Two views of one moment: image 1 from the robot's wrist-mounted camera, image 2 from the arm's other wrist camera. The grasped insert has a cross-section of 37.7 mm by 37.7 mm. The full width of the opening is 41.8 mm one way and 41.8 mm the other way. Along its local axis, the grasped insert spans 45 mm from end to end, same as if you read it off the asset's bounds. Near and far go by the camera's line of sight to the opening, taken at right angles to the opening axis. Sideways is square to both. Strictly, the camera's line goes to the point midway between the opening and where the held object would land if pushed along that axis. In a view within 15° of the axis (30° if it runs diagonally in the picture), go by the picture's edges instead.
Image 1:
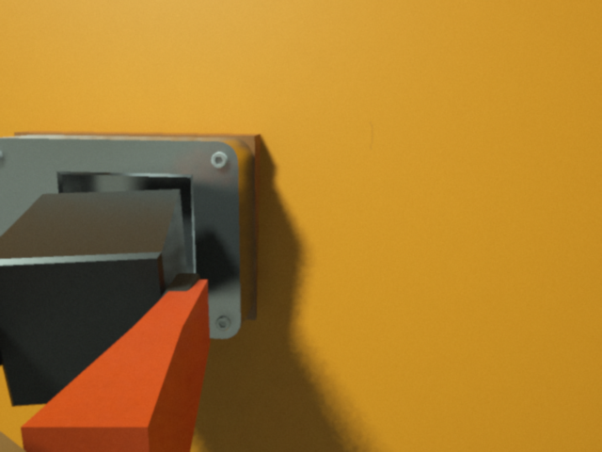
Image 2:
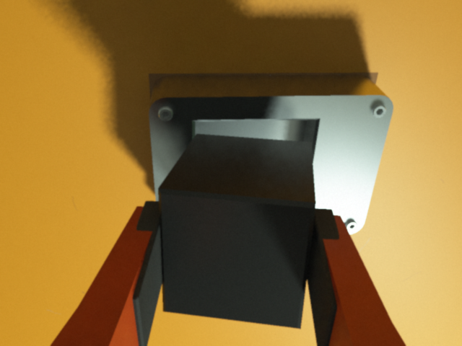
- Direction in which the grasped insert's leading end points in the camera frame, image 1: [-0.11, -0.37, 0.92]

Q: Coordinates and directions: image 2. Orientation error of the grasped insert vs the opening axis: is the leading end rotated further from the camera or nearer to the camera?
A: Further
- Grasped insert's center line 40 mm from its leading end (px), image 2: [235, 252]
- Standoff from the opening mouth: 9.7 mm
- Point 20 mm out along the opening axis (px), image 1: [96, 259]
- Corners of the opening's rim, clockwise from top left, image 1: [59, 174], [189, 177], [194, 309], [70, 302]
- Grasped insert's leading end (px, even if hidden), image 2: [250, 188]
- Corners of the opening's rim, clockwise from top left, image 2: [195, 122], [317, 120], [302, 215], [196, 219]
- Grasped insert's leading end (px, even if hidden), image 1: [120, 250]

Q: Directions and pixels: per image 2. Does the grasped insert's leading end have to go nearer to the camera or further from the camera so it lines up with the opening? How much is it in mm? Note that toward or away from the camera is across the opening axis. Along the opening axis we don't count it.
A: Further, 0.7 mm
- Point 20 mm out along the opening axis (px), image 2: [261, 206]
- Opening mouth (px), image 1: [127, 242]
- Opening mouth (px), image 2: [253, 173]

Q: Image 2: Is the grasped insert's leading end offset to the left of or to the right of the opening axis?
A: Left
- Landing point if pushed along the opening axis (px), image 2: [247, 173]
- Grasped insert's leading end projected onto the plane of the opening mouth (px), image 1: [134, 243]
